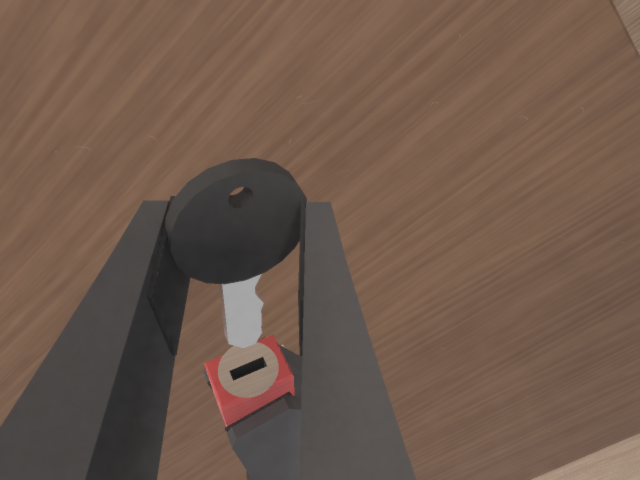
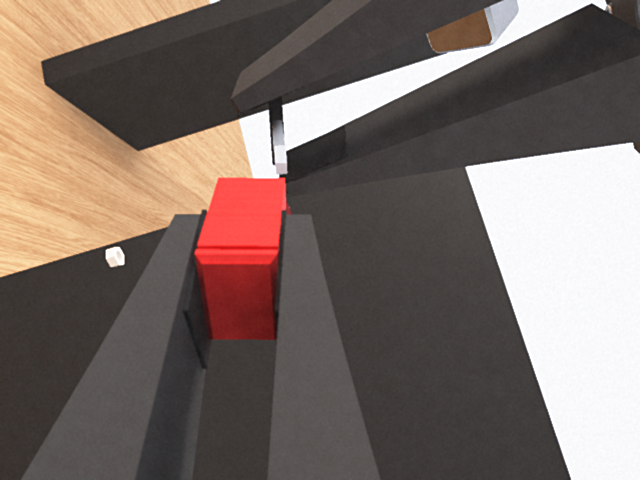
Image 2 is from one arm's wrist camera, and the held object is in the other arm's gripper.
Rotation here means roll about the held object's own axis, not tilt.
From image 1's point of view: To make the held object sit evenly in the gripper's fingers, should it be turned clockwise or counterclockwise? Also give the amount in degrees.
clockwise, 25°
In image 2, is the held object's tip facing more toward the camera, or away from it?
toward
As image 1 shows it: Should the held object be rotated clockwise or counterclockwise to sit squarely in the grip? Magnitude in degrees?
clockwise, 25°
